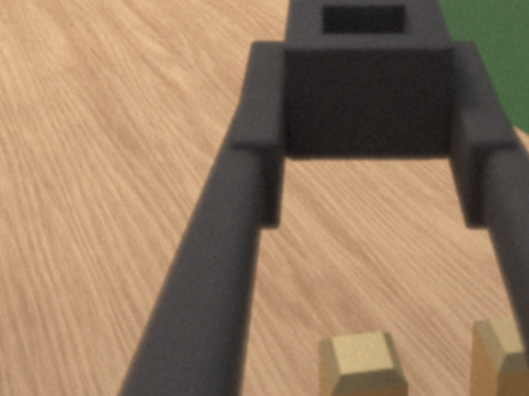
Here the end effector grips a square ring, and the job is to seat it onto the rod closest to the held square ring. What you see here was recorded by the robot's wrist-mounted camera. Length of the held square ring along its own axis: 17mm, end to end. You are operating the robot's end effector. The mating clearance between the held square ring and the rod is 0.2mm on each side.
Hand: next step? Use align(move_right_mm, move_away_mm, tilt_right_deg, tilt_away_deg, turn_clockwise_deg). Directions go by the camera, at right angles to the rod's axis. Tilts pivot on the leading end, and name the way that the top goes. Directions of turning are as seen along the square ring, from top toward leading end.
align(0.0, -2.3, 0, -1, -9)

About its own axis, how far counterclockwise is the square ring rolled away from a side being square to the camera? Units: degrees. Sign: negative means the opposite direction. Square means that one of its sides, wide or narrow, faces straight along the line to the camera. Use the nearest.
2.6
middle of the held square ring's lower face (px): x=364, y=123
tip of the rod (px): x=362, y=352
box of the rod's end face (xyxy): [331, 331, 393, 374]
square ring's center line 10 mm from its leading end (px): x=365, y=63
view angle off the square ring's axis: 63.6 deg
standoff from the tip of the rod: 40.4 mm
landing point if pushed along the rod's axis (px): x=362, y=342
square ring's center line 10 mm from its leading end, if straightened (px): x=365, y=63
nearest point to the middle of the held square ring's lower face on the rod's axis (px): x=364, y=130
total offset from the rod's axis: 2.3 mm
